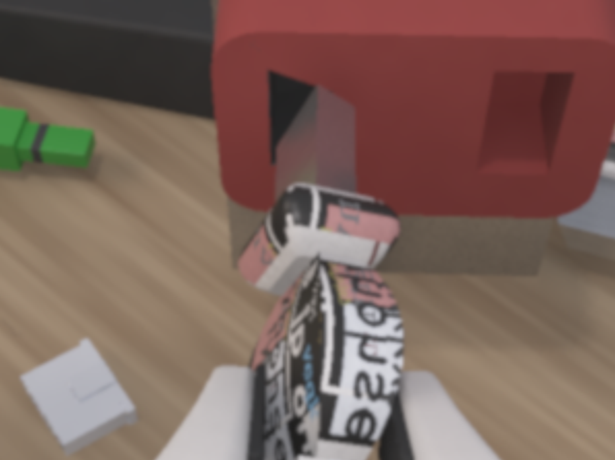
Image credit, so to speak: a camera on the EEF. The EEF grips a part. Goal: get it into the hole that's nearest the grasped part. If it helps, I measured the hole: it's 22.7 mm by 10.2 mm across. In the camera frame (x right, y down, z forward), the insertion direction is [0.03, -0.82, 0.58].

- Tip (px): (318,119)
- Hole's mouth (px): (300,120)
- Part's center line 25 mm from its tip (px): (316,253)
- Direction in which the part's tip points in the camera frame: [0.02, -0.90, 0.43]
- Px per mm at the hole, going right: 5.9
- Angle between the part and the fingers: 48°
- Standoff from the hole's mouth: 3.4 mm
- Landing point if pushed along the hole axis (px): (319,105)

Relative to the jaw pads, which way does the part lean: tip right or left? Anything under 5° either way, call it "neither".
neither

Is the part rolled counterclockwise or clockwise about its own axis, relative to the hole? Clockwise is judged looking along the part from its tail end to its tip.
Clockwise

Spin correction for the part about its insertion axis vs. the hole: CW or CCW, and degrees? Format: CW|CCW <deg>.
CCW 21

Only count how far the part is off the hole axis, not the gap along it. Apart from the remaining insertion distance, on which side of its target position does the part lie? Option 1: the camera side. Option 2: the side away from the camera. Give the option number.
1

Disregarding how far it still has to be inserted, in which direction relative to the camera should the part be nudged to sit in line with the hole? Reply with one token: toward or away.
away

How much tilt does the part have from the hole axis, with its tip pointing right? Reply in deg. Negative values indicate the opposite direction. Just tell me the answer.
-1

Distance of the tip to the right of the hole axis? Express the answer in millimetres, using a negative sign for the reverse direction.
3.1

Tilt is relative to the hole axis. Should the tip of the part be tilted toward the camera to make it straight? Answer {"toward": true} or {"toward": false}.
{"toward": false}

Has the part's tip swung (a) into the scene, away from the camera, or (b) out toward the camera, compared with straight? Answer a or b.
b
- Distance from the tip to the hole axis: 4.9 mm
